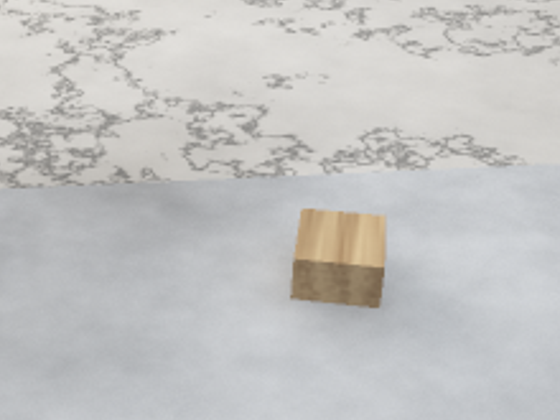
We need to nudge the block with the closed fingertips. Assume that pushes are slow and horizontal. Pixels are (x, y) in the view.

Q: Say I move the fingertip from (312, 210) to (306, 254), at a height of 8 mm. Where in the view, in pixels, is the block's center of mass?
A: (339, 256)

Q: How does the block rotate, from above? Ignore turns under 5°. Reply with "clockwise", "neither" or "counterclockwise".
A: counterclockwise
